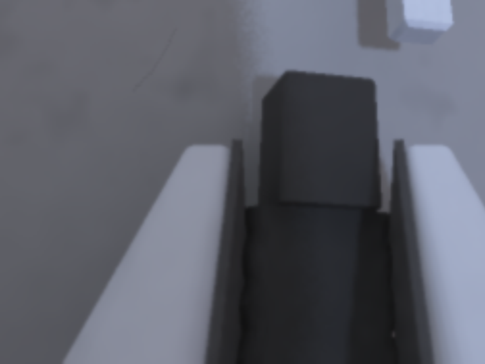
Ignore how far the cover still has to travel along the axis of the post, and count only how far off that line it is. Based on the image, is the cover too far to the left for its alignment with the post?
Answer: Yes
